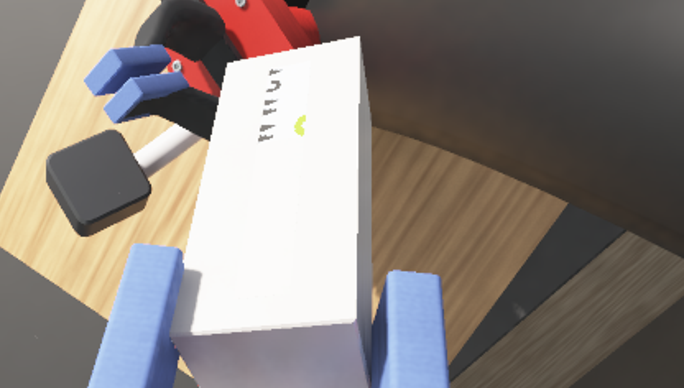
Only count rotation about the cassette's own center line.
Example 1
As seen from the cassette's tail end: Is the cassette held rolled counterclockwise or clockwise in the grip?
counterclockwise
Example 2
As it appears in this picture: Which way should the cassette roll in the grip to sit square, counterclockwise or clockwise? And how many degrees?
clockwise, 17°
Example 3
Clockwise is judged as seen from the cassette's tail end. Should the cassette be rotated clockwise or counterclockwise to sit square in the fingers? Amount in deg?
clockwise, 17°
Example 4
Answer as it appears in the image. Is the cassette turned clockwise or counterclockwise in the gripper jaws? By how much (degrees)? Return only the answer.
counterclockwise, 17°
